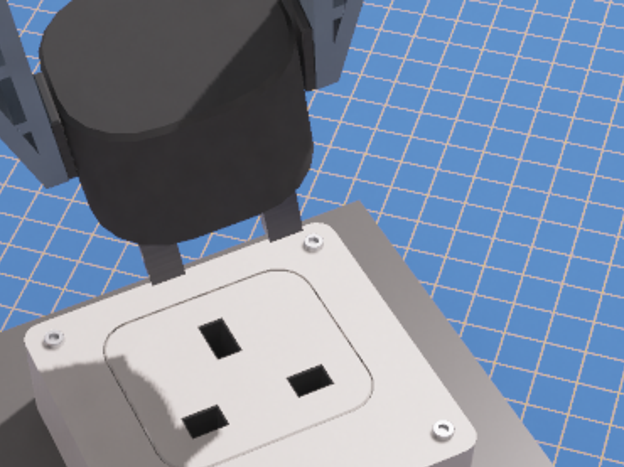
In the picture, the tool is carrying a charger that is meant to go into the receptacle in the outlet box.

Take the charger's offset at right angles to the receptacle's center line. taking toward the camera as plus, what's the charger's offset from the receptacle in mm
-8.9 mm
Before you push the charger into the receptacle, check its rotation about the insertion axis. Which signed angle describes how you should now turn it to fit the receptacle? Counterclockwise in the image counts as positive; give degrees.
+7°
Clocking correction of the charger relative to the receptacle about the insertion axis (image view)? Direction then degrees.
CCW 7 deg
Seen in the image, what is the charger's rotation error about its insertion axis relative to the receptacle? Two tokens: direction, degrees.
clockwise 7
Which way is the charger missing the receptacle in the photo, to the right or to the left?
It's missing it to the left.
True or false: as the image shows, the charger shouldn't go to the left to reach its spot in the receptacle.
True
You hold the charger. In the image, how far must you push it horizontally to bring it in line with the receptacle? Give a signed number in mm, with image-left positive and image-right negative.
-4.2 mm
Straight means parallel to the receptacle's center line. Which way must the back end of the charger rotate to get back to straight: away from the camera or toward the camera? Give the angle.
Away from the camera, 4°
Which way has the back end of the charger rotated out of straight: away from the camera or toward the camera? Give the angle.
Toward the camera, 4°
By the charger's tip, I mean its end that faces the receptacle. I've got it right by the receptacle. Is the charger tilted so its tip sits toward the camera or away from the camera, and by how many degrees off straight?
Tip away from the camera, 4°
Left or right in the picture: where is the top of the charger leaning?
Left
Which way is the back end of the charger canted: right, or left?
It's canted left.
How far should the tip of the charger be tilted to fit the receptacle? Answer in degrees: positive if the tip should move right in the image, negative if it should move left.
-8°
